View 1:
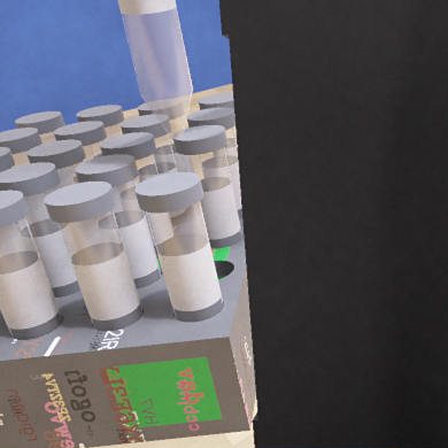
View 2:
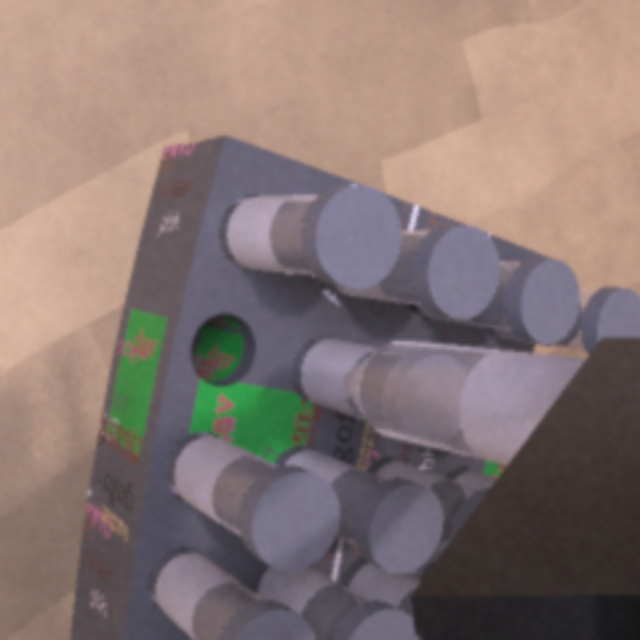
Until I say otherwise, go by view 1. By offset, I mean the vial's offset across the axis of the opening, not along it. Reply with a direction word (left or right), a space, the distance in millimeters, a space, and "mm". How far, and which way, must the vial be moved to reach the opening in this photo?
right 1.5 mm

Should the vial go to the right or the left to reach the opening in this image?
The right

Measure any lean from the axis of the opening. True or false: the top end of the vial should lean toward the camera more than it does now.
False
